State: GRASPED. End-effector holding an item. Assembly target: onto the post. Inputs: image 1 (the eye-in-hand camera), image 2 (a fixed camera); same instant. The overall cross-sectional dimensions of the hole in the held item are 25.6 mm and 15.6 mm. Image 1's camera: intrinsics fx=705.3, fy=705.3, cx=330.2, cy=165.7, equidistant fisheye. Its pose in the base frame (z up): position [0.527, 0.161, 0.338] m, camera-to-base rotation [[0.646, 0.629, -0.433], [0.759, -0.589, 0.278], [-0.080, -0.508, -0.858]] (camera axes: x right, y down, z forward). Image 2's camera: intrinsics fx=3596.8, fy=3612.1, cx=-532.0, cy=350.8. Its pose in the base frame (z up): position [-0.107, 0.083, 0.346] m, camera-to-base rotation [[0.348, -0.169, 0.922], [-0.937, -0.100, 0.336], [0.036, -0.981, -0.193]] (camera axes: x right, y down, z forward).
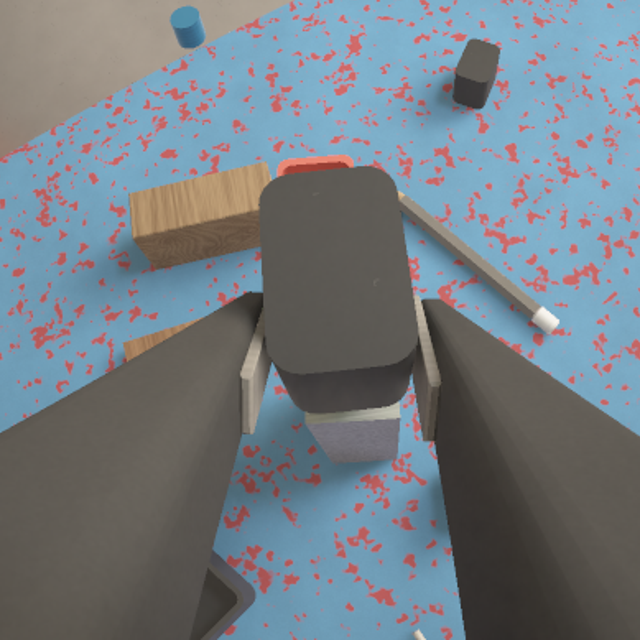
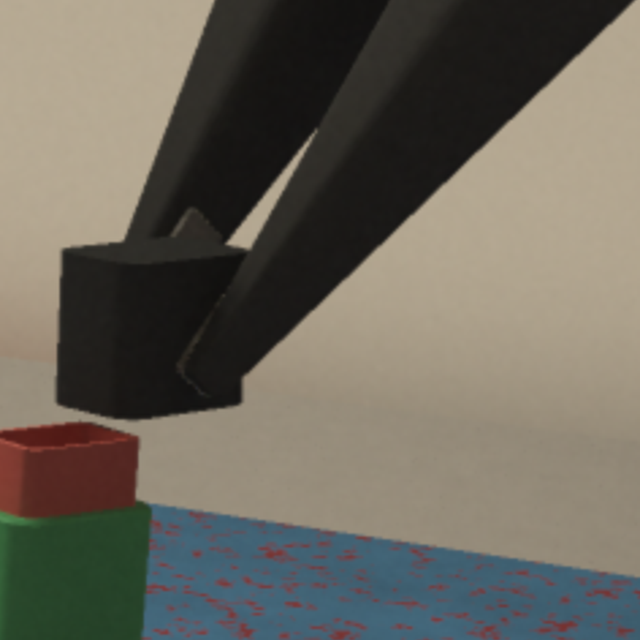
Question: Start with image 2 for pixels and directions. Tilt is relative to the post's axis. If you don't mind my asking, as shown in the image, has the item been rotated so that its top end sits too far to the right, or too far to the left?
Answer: Its top end sits 2° too far to the left.
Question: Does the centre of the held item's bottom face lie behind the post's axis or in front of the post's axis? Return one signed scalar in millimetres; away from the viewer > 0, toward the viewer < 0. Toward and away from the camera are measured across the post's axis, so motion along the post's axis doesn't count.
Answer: 18
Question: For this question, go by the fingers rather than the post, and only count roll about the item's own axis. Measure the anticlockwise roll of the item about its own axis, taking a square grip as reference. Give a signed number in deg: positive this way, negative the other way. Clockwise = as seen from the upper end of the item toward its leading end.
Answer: 8
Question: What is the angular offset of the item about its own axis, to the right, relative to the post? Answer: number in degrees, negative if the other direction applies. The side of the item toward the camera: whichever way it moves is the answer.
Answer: 3
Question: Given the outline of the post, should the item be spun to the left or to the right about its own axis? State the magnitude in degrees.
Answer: 3° left
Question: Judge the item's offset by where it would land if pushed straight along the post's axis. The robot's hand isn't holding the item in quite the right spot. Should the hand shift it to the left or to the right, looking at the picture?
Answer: It should shift it to the left.
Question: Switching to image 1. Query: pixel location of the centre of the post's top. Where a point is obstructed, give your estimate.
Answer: (317, 213)
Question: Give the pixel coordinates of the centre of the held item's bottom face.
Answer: (342, 325)
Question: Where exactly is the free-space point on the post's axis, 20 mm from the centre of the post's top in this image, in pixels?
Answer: (305, 157)
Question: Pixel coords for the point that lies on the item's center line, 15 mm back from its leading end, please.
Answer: (338, 293)
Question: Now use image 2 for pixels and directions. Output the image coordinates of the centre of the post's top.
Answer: (58, 435)
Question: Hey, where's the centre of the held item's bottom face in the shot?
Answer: (148, 403)
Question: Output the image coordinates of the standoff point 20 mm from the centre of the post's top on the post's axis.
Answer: (66, 316)
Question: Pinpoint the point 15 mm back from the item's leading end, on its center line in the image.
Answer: (152, 315)
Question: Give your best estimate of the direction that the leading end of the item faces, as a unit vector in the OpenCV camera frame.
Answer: [-0.01, 0.98, 0.18]
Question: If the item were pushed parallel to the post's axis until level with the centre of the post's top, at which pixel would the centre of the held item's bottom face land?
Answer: (147, 419)
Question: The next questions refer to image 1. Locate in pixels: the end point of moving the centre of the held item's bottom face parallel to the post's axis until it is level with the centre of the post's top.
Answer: (343, 330)
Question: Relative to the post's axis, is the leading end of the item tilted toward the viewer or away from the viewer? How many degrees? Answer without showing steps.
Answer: 1° toward
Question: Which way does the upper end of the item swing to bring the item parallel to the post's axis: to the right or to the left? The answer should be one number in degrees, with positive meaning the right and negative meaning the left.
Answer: -1
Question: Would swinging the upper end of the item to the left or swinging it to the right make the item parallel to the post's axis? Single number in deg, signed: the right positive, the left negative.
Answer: -1
